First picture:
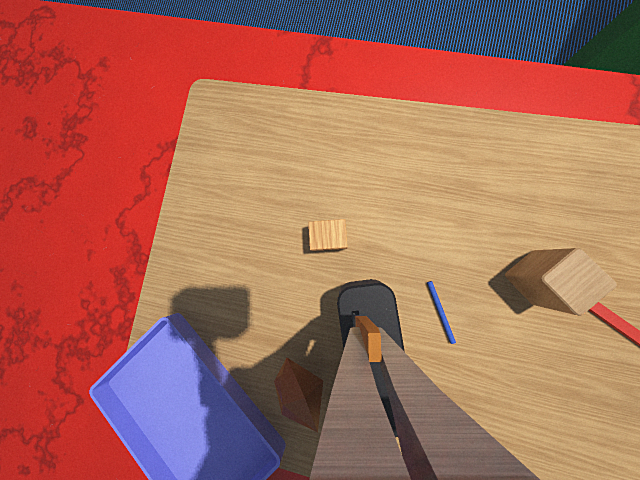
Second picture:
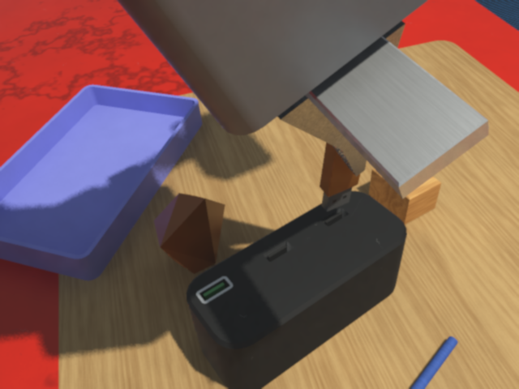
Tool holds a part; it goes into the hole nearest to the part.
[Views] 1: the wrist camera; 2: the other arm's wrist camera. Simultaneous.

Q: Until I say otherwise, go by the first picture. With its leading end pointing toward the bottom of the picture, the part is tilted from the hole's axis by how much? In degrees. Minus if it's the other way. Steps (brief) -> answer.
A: Leading end at (357, 324)
30 mm back along its center line: (367, 336)
If it were straight, that would be at (360, 337)
The difference has a component of 1.0 px toward the top of the picture
At about 1.91 px/mm, that's 1.0 / 1.91 = 0.5 mm
Its back end leans asin(0.5 / 30) = 1° that way, so its leading end points toward the bottom of the picture
So: 1
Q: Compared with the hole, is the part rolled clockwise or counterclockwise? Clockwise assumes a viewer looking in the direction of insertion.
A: clockwise
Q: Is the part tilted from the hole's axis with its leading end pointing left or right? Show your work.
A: Leading end at (357, 324)
30 mm back along its center line: (367, 336)
If it were straight, that would be at (360, 337)
The difference has a component of 6.6 px right
At about 1.87 px/mm, that's 6.6 / 1.87 = 3.5 mm
Its back end leans asin(3.5 / 30) = 7° that way, so its leading end points left
So: left
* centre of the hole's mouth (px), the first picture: (356, 320)
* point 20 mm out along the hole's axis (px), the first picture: (357, 327)
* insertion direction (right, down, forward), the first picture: [0.12, 0.10, 0.99]
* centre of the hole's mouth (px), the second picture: (334, 217)
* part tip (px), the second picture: (335, 203)
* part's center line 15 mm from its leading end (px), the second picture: (339, 181)
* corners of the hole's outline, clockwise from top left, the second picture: (320, 220), (341, 207), (349, 213), (328, 226)
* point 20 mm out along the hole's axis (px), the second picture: (336, 185)
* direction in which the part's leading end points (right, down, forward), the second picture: [-0.01, 0.65, 0.76]
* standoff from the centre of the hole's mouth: 9.4 mm
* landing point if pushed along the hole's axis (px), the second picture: (334, 218)
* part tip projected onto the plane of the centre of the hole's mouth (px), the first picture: (357, 321)
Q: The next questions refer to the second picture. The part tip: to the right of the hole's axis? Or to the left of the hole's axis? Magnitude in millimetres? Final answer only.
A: 0.3 mm left
